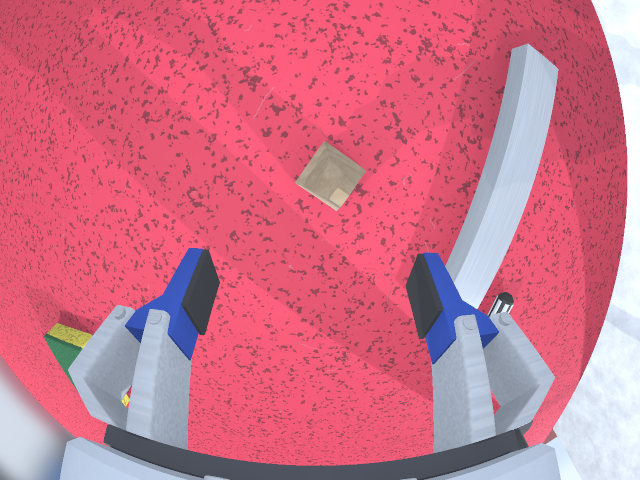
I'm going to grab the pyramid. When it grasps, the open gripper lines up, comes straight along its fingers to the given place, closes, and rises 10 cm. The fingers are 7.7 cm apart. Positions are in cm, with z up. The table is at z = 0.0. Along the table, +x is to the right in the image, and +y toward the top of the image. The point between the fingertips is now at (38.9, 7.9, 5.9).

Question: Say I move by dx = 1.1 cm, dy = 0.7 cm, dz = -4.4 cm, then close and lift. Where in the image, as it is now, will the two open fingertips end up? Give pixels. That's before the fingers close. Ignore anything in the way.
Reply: (261, 215) and (405, 219)

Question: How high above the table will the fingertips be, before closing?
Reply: 1.4 cm

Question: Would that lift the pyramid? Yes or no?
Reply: No
